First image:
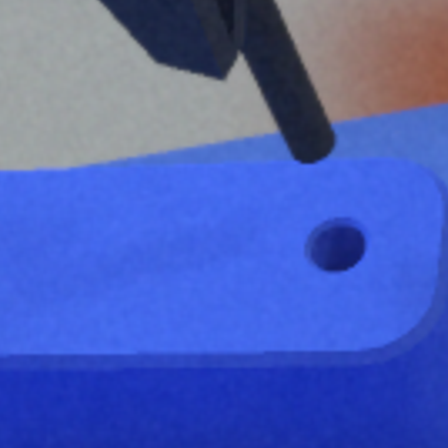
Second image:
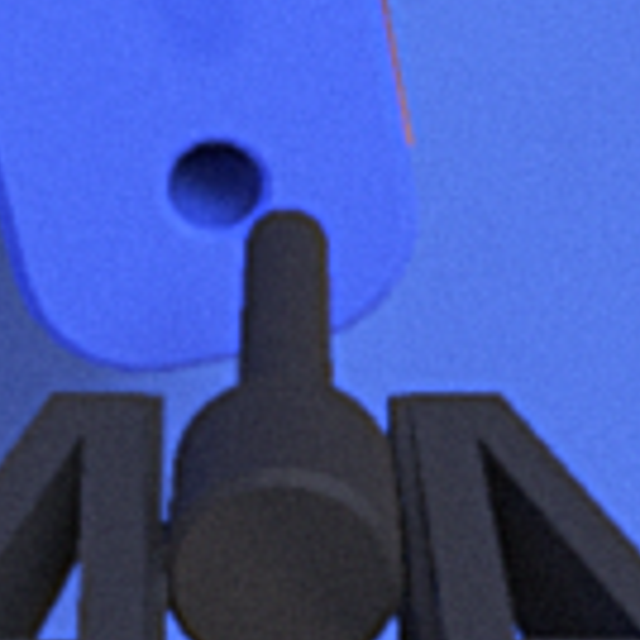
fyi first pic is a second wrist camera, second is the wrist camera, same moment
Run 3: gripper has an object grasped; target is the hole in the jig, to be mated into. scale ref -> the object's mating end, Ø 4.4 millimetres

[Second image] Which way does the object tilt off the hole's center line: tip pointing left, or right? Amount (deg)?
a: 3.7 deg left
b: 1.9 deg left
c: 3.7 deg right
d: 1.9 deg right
c
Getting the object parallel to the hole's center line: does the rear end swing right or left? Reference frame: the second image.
Right
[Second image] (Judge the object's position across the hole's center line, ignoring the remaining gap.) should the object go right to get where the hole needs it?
no
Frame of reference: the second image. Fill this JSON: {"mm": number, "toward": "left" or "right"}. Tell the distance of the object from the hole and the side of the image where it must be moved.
{"mm": 3.3, "toward": "left"}
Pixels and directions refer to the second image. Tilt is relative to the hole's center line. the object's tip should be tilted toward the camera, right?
yes
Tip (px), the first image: [312, 143]
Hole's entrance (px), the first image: [337, 245]
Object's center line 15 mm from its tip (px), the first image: [265, 41]
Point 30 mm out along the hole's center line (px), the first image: [259, 29]
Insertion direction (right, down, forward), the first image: [0.19, 0.71, 0.68]
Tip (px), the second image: [286, 247]
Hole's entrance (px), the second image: [215, 189]
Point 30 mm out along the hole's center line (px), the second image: [241, 433]
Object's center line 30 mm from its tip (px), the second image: [282, 513]
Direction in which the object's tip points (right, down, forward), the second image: [0.05, -0.40, 0.92]
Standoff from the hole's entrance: 10.9 mm
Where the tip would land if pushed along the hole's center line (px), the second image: [273, 171]
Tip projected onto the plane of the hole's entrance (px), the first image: [338, 215]
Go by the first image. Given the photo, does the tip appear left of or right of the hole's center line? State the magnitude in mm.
Right, 1.0 mm
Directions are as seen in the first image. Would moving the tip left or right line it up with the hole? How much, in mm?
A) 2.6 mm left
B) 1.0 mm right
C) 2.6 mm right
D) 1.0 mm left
D
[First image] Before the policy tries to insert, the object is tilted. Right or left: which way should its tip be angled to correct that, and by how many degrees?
Left, 3.4 degrees
